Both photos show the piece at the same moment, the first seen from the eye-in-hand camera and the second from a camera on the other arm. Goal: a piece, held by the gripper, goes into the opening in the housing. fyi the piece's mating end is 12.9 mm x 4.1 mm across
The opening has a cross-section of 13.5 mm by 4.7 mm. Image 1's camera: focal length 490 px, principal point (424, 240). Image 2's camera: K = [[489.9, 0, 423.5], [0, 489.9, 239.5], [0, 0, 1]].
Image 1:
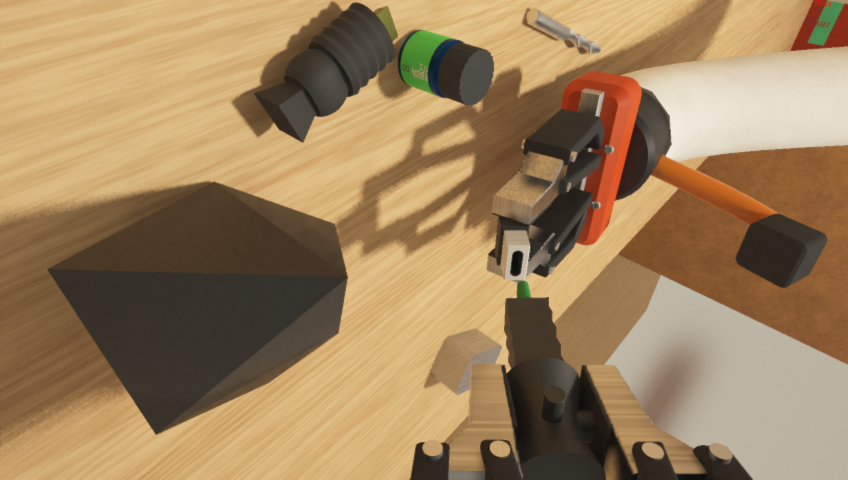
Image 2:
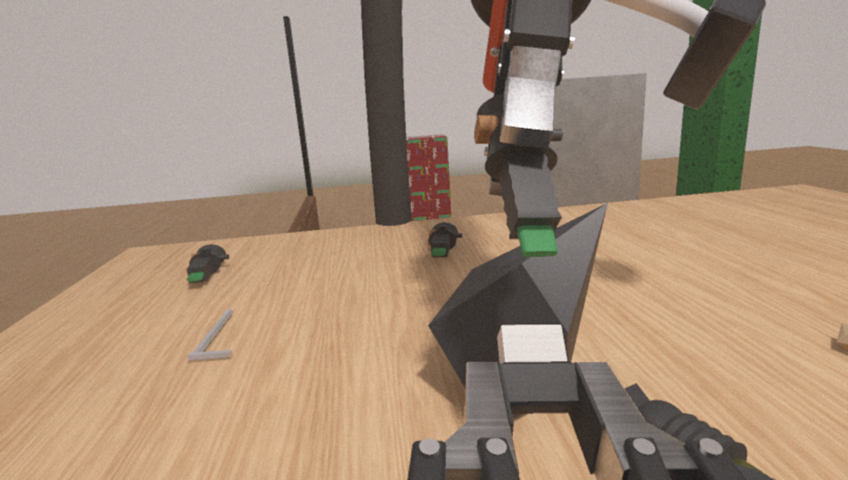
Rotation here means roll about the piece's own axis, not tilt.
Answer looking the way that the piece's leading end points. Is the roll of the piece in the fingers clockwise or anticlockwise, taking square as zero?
anticlockwise

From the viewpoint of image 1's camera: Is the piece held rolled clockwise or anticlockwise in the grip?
anticlockwise

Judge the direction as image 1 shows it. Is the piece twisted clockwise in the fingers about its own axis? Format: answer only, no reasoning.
no
